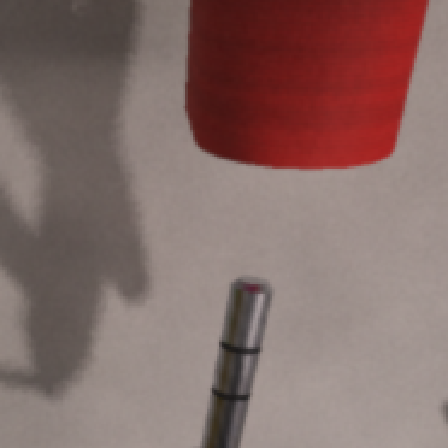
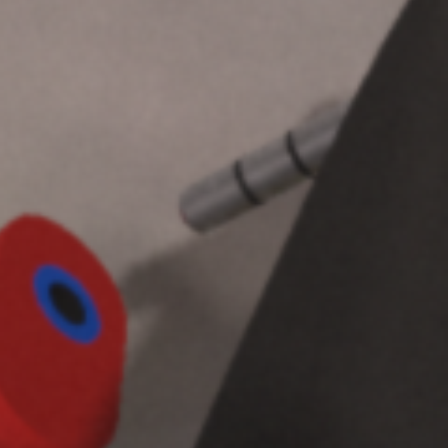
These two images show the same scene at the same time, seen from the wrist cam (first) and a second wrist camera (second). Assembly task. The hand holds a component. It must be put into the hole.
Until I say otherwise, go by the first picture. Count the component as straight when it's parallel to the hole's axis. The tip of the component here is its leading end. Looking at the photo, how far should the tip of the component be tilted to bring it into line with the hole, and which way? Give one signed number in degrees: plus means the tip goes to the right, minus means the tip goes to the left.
-5°
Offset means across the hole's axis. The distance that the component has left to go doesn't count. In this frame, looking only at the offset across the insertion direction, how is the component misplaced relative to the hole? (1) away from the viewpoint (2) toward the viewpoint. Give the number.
2
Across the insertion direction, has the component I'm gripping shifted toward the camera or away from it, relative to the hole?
It has shifted toward the camera.
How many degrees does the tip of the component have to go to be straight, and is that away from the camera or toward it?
9°, toward the camera
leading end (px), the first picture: (253, 280)
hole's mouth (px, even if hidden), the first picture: (270, 115)
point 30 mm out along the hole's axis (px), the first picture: (244, 335)
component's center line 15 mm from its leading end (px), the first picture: (233, 378)
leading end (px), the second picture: (188, 214)
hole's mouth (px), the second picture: (67, 303)
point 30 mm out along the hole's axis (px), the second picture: (245, 166)
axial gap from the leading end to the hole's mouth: 21 mm
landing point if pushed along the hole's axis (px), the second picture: (65, 309)
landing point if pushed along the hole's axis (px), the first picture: (273, 117)
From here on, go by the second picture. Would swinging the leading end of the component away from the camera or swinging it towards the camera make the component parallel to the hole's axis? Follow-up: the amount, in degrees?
4 degrees towards
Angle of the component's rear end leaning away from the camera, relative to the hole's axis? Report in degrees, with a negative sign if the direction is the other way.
-4
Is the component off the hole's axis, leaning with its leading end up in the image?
yes
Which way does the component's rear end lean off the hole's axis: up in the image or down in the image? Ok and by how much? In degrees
9 degrees down
